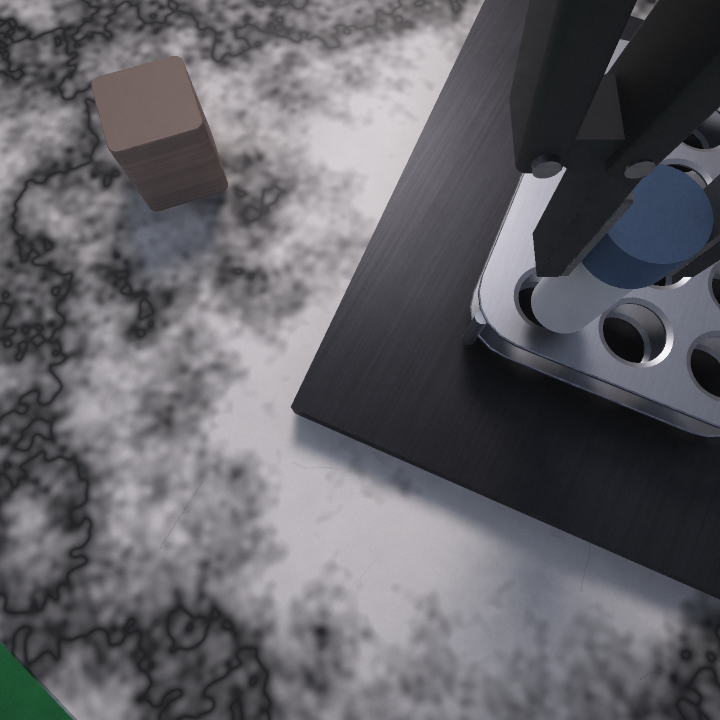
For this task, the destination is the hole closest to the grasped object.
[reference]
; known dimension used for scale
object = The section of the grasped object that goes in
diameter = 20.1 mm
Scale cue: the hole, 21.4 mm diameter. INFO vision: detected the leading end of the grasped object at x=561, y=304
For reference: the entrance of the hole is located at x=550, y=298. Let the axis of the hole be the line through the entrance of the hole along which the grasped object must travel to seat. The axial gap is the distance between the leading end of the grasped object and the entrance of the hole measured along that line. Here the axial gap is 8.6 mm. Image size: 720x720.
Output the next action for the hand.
Shift the grasped object 0.57 cm toward the top of the picture. Then guide it straight in.
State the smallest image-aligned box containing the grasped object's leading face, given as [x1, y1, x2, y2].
[533, 278, 589, 331]
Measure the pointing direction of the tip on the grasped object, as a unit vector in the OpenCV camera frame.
[0.02, 0.24, 0.97]
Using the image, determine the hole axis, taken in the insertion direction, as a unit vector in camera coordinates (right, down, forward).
[0.00, 0.27, 0.96]
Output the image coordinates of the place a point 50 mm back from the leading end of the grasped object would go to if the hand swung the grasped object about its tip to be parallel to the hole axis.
x=639, y=226
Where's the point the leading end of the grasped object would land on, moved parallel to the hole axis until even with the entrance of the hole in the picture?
x=552, y=314
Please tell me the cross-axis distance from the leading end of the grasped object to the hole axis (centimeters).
0.57 cm
